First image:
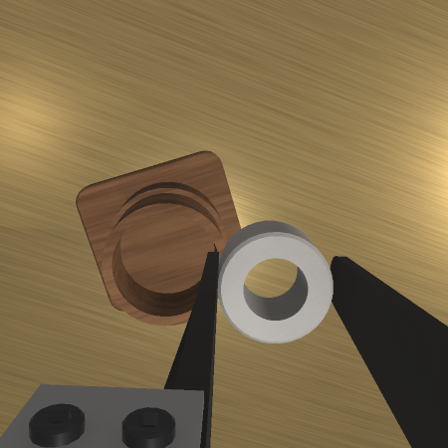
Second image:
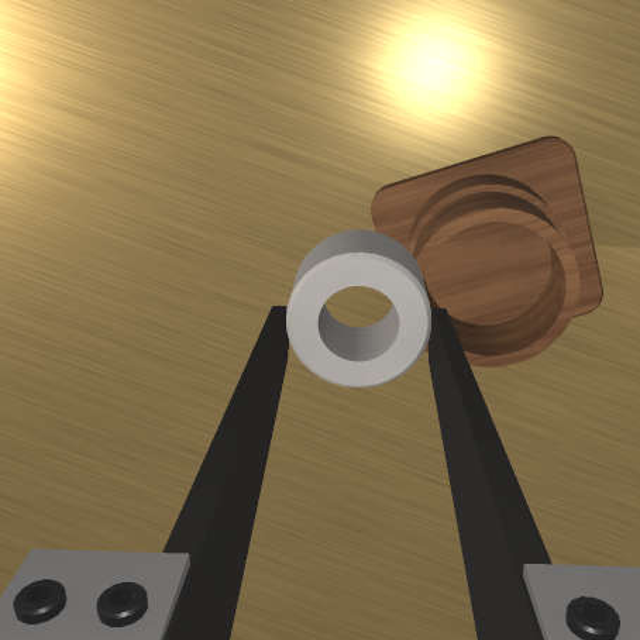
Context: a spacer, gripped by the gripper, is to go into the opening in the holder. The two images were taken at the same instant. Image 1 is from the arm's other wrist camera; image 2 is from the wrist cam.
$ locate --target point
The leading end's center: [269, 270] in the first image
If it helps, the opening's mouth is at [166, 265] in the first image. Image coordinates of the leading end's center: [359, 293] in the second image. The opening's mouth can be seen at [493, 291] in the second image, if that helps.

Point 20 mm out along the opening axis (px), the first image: [164, 284]
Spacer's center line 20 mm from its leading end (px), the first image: [275, 288]
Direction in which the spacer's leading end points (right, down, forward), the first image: [0.03, -0.14, 0.99]
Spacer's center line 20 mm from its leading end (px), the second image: [358, 321]
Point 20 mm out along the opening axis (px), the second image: [499, 316]
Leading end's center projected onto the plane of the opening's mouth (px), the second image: [361, 287]
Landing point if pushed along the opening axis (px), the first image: [266, 265]

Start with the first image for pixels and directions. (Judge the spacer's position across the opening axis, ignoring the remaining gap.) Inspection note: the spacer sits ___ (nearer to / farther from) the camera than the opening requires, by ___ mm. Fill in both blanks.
Farther from, 9.2 mm

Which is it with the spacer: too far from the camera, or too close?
Too far from the camera, 9.2 mm.

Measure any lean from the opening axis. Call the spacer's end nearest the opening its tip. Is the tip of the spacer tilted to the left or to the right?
The tip is tilted to the right.

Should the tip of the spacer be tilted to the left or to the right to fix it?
The tip should be tilted to the left.

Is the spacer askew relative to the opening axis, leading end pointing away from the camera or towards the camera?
Away

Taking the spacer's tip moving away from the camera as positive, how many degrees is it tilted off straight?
3.1°

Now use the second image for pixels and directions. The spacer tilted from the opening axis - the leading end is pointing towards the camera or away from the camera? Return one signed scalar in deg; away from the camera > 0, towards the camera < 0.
-1.8
